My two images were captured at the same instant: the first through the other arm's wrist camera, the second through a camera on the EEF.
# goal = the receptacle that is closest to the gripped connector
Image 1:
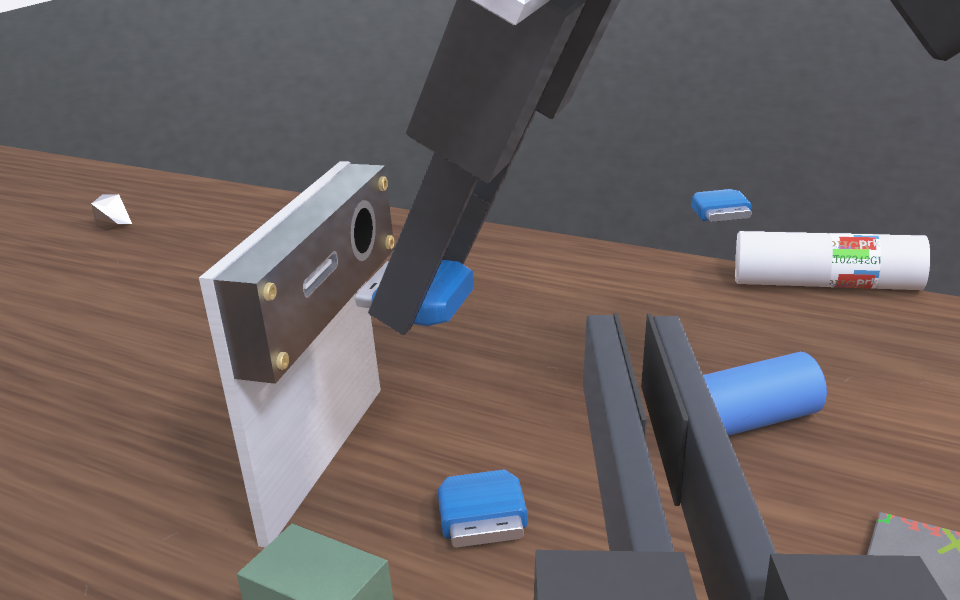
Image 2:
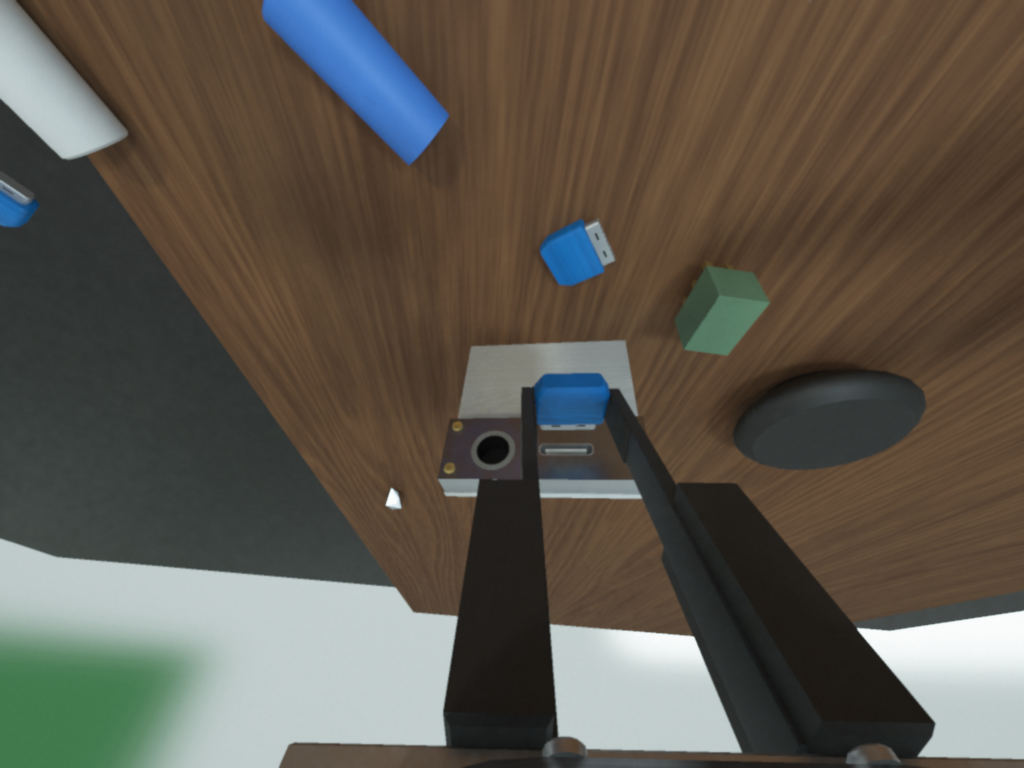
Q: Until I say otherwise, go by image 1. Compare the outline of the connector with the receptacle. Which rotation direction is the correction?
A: Clockwise
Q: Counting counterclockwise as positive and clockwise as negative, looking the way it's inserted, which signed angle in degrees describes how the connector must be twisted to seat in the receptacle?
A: -3°
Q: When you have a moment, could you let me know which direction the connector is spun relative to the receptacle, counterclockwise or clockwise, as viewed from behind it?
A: Counterclockwise
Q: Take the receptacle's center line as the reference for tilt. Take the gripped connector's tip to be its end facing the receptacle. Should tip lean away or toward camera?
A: toward
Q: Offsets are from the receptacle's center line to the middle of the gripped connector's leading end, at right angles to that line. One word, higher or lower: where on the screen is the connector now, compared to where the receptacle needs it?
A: lower
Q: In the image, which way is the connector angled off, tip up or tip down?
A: Tip up
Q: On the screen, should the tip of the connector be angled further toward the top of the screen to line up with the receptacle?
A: No
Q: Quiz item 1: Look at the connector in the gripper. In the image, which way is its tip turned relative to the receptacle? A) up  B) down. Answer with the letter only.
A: A
